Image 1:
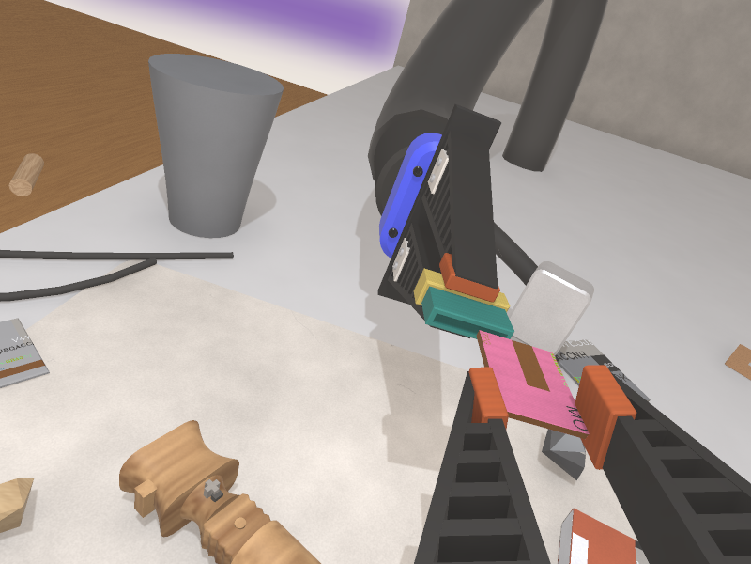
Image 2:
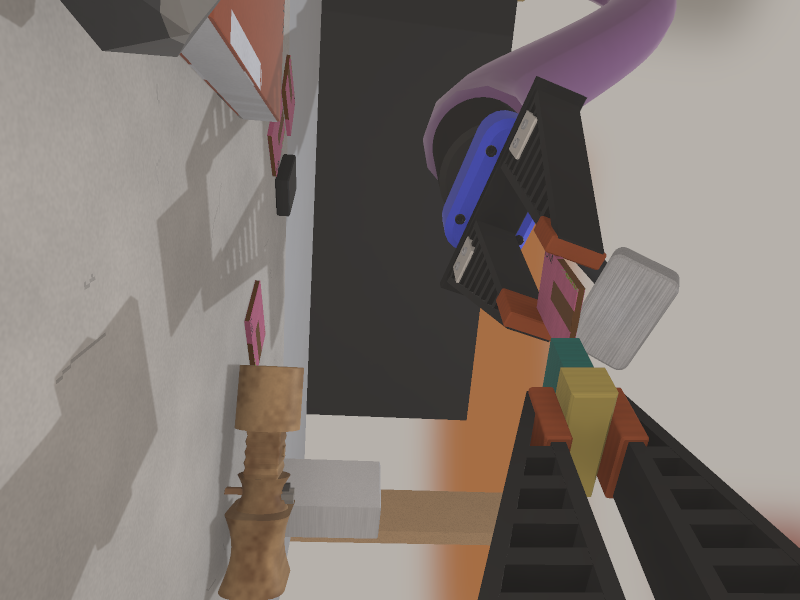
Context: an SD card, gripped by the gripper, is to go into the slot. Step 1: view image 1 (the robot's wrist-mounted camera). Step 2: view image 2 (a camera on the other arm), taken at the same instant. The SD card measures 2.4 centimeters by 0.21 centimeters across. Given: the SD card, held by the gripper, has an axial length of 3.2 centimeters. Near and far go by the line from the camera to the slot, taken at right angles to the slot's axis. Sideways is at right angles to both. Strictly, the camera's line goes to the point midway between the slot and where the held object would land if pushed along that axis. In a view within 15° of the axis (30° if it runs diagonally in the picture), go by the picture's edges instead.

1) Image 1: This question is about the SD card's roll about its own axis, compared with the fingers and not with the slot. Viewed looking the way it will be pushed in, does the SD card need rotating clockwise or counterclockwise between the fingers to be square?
counterclockwise
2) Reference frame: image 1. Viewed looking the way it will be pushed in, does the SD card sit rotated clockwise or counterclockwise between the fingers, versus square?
clockwise
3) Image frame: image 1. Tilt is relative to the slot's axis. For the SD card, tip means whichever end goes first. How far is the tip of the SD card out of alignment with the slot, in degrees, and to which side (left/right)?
2 degrees, right
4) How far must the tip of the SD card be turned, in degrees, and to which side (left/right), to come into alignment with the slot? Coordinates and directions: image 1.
2 degrees, left
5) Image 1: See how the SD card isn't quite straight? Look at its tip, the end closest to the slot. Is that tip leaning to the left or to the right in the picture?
Right
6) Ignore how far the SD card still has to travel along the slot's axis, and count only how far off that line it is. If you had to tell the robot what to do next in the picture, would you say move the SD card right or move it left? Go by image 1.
I'd say move it left.
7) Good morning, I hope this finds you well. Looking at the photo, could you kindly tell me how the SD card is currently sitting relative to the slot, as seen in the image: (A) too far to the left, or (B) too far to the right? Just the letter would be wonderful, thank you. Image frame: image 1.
B
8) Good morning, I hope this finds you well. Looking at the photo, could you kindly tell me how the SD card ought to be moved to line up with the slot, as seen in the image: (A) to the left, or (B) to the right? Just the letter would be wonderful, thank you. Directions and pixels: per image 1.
A
